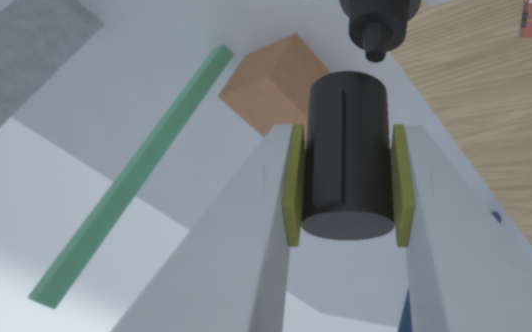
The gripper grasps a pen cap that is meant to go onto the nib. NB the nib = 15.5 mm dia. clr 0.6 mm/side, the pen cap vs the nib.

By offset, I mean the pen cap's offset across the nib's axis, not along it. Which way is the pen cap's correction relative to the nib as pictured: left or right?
Right
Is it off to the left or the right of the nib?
left
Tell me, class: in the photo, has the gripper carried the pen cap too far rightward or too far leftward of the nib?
It has carried it too far leftward.
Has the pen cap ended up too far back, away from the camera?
Yes
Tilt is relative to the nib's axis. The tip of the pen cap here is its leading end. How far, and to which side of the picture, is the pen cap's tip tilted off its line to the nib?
5° to the left
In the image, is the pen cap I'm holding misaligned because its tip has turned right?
No
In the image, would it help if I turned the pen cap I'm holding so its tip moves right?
Yes
